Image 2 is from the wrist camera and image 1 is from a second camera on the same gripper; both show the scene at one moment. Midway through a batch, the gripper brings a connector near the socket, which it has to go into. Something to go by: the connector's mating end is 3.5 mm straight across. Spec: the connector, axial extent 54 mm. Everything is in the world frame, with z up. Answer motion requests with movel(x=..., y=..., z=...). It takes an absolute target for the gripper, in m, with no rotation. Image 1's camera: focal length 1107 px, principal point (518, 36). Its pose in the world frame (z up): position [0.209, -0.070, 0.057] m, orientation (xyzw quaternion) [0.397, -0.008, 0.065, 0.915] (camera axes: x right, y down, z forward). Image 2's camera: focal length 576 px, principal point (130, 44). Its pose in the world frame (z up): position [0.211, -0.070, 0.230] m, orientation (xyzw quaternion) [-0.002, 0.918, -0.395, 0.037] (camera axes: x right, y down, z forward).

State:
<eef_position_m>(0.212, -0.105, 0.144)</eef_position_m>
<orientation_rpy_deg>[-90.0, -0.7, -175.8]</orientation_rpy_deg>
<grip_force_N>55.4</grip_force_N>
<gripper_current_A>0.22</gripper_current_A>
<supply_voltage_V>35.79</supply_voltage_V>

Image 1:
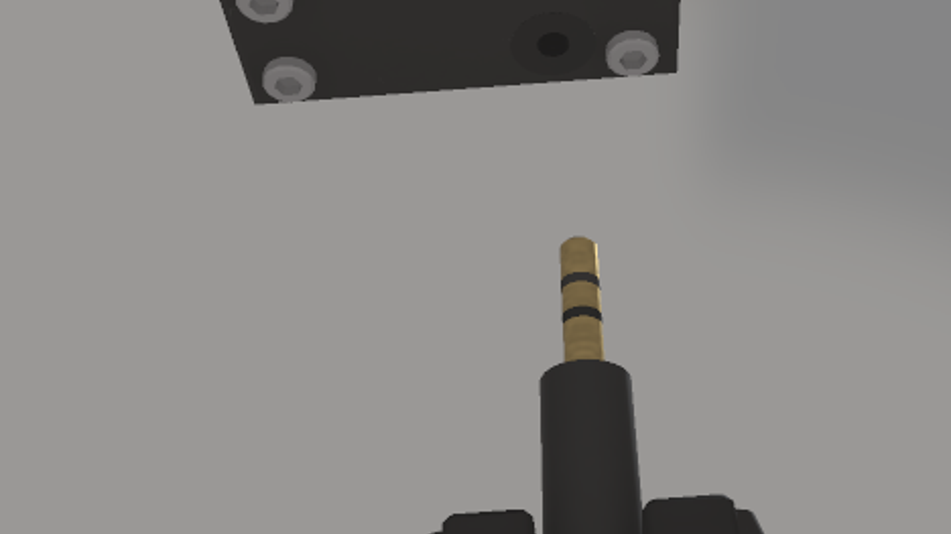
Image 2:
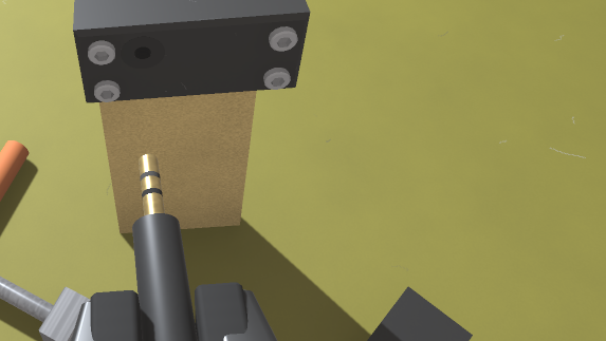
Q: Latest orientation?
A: [-90.0, -0.7, -175.8]
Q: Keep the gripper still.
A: movel(x=0.212, y=-0.105, z=0.144)
